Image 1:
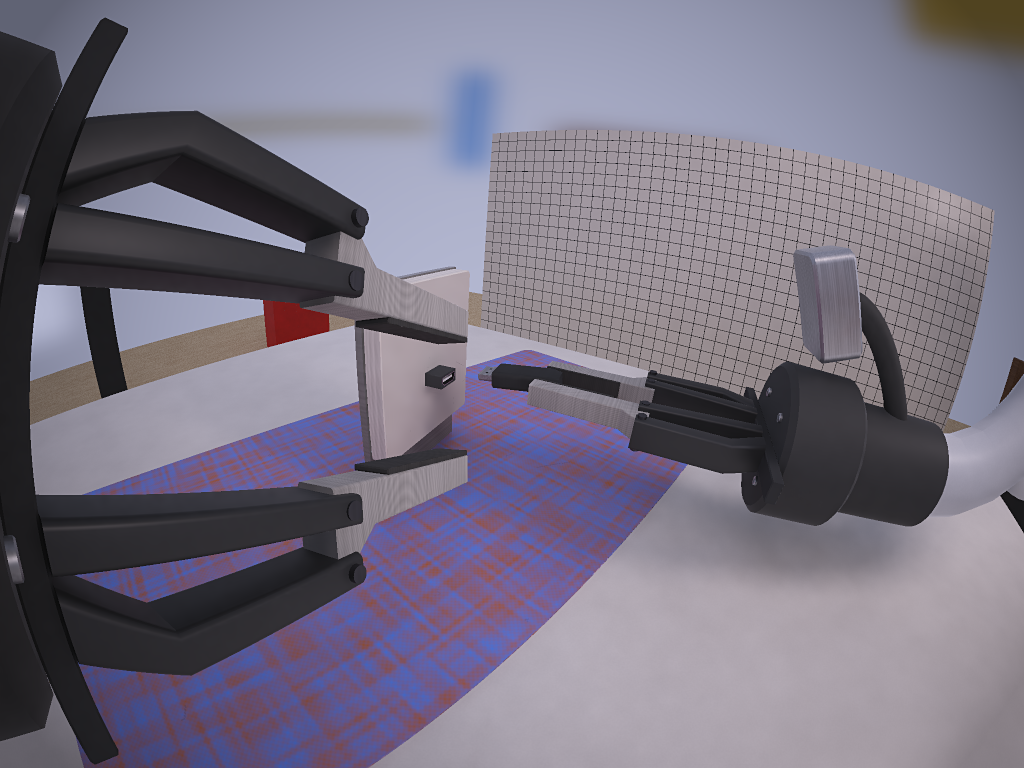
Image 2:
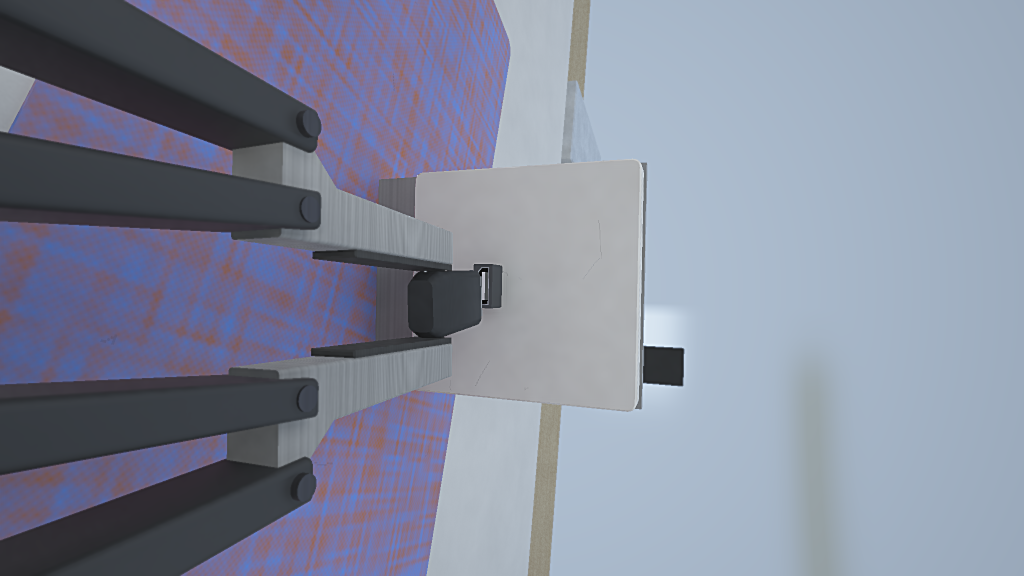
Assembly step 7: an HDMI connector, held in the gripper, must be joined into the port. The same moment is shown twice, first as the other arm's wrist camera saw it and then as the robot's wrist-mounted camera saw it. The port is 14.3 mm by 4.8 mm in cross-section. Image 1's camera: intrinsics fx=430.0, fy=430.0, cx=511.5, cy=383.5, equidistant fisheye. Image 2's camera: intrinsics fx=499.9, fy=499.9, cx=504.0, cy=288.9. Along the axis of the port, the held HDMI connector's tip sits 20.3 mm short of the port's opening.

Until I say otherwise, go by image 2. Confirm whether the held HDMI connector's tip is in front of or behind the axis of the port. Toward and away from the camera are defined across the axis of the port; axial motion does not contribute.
in front
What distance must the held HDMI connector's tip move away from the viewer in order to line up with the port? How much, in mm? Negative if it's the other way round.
6
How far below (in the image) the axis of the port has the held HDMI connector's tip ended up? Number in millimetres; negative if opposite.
4
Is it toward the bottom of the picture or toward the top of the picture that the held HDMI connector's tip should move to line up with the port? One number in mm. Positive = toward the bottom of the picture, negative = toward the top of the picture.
-4
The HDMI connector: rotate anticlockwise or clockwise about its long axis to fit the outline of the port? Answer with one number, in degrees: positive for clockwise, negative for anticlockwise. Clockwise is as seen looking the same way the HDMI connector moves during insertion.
2
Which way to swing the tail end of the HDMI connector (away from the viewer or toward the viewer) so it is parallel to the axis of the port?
away
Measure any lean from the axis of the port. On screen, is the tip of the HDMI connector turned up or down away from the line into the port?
up
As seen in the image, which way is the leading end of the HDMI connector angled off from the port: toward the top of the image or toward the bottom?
top
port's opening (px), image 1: (448, 378)
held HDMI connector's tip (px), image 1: (482, 373)
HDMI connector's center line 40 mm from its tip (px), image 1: (548, 380)
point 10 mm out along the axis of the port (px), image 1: (463, 381)
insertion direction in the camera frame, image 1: [-0.93, -0.20, 0.31]
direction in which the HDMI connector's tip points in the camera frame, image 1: [-0.95, -0.11, 0.29]
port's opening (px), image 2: (482, 286)
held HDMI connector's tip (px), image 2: (476, 296)
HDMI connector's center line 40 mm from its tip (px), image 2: (430, 304)
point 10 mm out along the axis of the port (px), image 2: (472, 285)
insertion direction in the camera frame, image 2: [0.34, 0.01, 0.94]
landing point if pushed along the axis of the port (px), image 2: (496, 296)
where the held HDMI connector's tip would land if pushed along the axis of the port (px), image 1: (451, 367)
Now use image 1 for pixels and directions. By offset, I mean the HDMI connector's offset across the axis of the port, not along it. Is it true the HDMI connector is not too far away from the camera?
No
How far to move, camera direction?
1 mm toward the camera.
